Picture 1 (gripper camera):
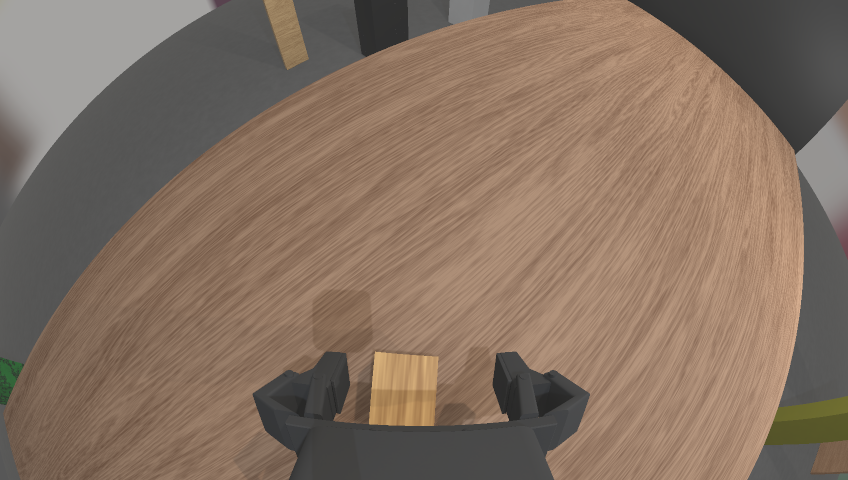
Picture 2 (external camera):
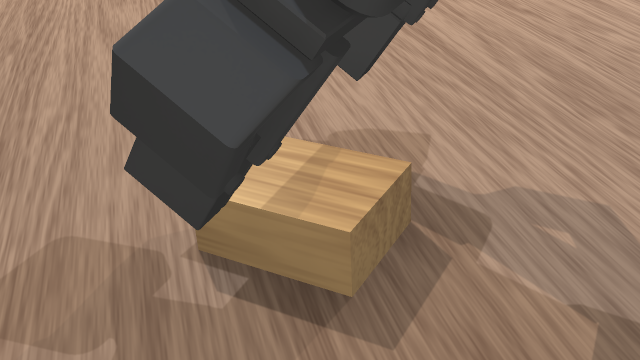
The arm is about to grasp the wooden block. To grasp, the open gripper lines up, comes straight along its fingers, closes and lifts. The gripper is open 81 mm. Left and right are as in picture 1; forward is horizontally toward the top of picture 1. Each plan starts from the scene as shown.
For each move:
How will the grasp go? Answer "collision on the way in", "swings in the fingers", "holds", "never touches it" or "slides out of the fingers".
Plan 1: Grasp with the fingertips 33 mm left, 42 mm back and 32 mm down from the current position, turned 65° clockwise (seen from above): collision on the way in
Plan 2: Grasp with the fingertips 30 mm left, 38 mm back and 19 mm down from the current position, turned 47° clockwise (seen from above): slides out of the fingers
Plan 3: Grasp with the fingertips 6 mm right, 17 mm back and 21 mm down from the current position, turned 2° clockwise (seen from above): holds
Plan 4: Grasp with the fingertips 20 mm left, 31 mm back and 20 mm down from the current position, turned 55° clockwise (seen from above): slides out of the fingers
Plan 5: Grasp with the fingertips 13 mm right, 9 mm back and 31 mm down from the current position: collision on the way in
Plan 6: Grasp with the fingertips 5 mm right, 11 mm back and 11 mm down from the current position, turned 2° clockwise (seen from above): holds
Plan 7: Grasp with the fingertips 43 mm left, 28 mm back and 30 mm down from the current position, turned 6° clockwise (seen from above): collision on the way in
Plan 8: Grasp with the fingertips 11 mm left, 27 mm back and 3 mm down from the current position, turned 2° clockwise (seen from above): never touches it
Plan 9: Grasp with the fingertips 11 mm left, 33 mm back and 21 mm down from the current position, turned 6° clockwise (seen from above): holds
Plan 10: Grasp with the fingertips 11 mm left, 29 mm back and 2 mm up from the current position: never touches it
